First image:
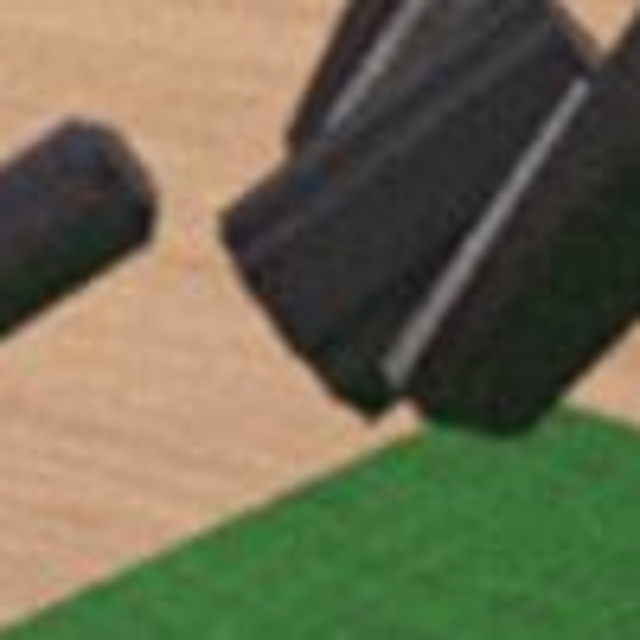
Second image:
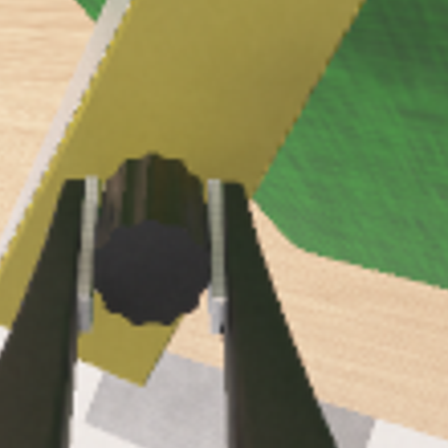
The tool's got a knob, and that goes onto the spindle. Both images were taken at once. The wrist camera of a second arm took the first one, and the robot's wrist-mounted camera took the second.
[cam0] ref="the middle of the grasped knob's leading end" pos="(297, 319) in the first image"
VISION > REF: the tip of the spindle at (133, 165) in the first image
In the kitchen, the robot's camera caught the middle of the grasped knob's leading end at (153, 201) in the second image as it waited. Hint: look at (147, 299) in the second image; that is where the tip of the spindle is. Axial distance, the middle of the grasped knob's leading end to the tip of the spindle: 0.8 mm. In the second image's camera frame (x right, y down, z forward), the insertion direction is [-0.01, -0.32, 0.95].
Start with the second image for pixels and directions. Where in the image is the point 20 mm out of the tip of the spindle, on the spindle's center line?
(152, 364)
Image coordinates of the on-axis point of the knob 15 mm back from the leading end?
(151, 245)
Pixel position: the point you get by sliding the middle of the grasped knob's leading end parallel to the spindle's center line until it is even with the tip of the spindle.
(153, 199)
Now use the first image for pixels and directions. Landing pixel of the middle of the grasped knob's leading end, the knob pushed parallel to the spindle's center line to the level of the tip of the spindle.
(286, 326)
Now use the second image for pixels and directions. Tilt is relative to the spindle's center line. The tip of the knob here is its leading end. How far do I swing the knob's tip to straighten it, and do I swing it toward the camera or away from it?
3°, away from the camera
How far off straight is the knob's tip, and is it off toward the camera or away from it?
3°, toward the camera
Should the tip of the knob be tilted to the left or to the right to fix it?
The tip should be tilted to the left.
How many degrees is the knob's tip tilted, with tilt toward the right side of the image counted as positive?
4°
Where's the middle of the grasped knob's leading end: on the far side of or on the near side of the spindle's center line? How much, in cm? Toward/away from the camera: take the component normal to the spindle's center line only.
near side, 1.6 cm
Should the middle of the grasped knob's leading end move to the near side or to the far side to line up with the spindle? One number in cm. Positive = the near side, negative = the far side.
-1.6
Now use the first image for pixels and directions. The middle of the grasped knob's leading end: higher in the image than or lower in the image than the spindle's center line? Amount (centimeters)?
lower, 1.3 cm
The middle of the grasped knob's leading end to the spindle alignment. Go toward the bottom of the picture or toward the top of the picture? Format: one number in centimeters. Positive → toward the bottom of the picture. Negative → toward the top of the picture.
-1.3
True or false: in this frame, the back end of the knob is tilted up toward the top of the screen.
True
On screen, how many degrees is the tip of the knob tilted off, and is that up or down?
5°, down
